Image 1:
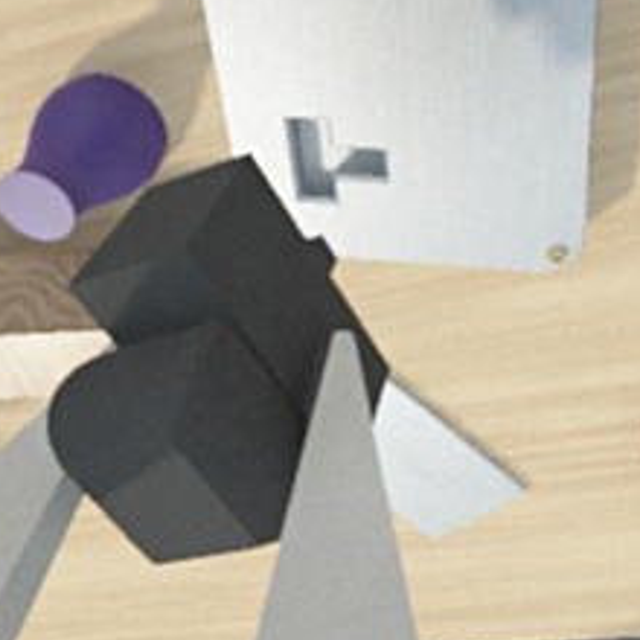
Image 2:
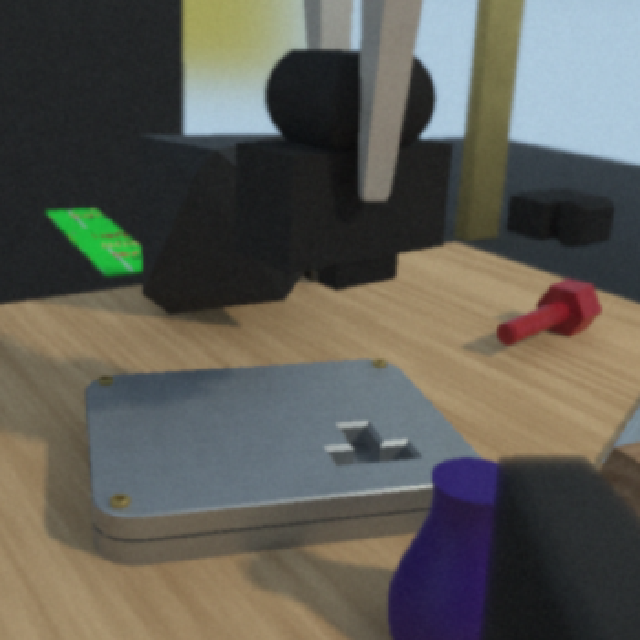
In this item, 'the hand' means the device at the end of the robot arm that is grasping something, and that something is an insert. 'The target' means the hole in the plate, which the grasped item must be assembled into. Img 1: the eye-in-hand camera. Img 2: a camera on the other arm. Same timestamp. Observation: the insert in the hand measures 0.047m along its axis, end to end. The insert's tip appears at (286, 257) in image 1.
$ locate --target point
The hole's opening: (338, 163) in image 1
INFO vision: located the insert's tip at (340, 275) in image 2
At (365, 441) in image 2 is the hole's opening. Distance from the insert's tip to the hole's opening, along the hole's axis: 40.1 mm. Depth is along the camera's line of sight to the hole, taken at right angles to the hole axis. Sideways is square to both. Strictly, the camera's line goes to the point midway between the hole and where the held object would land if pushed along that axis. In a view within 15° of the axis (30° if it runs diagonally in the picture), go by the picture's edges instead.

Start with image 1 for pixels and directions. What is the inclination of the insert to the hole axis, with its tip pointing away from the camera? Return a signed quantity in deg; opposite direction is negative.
0
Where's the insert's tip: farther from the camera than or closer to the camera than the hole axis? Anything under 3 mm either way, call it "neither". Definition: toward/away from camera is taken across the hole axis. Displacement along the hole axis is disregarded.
Closer
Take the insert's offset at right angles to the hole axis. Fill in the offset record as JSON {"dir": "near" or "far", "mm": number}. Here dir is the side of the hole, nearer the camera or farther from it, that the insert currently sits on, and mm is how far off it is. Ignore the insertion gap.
{"dir": "near", "mm": 8}
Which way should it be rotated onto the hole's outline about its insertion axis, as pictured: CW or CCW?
CW
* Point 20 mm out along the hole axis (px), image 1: (309, 220)
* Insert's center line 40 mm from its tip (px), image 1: (185, 454)
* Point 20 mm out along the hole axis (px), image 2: (370, 362)
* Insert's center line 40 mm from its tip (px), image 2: (350, 89)
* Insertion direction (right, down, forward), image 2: [-0.04, 0.94, 0.34]
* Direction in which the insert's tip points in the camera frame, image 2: [-0.04, 0.94, 0.34]
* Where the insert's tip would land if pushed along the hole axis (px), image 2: (332, 437)
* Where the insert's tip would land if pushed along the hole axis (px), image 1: (350, 133)
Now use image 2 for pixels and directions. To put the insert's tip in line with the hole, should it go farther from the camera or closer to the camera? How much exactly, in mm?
Closer, 1 mm
